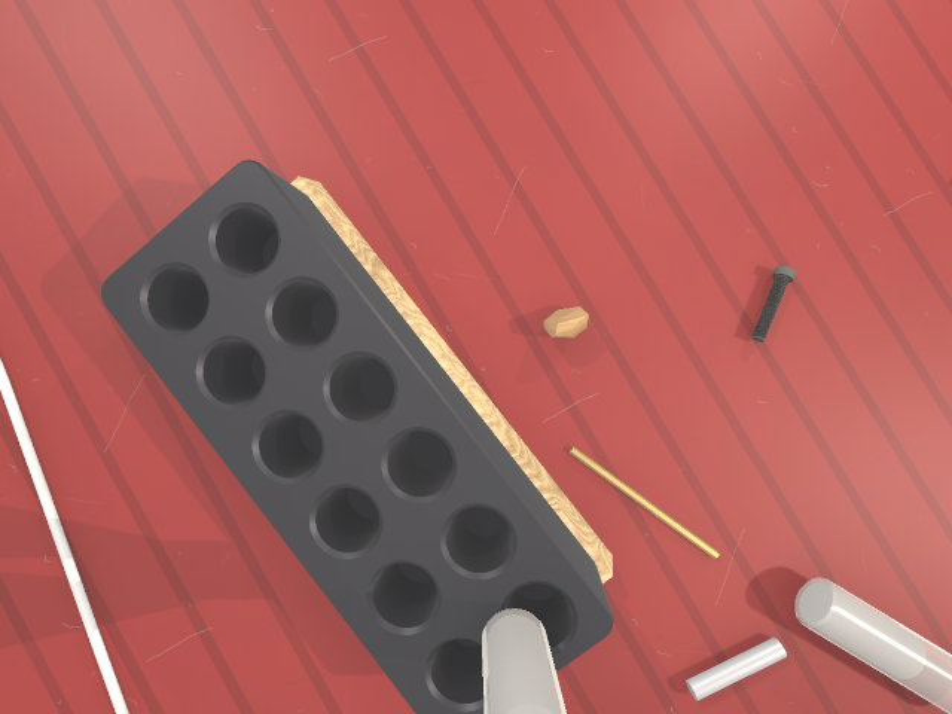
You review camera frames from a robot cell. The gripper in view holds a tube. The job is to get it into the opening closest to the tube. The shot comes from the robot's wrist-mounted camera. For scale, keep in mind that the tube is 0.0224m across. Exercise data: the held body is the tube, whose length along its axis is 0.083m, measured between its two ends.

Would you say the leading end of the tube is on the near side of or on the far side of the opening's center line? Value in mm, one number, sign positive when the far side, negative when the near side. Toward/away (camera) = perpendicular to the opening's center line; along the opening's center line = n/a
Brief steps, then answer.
Leading end at (514, 638), opening at (538, 619)
Gap along the axis ≈ 1.1 mm
Pushed straight in, it lands at (514, 637)
Its miss has a component of 18.7 px to the far side
Scale that way ≈ 2.84 px/mm
Offset = 18.7 / 2.84 = 6.6 mm
=> 6.6
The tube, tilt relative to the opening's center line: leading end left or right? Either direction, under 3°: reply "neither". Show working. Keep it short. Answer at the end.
Leading end at (514, 638)
30 mm back along its center line: (522, 697)
If it were straight, that would be at (512, 696)
The difference has a component of 10.3 px right
At about 3.47 px/mm, that's 10.3 / 3.47 = 3.0 mm
Its back end leans asin(3.0 / 30) = 6° that way, so its leading end points left
=> left
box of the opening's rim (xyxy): [504, 585, 572, 652]
